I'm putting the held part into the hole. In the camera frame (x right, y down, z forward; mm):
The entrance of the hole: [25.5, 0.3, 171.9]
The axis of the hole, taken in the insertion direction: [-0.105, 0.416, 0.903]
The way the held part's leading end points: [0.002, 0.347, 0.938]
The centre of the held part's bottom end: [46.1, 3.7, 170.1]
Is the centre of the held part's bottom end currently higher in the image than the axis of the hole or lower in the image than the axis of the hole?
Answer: Lower
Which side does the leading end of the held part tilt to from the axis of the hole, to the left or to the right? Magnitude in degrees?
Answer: 6 deg right
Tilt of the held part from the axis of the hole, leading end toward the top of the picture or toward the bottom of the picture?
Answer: Up
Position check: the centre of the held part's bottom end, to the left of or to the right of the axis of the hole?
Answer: Right
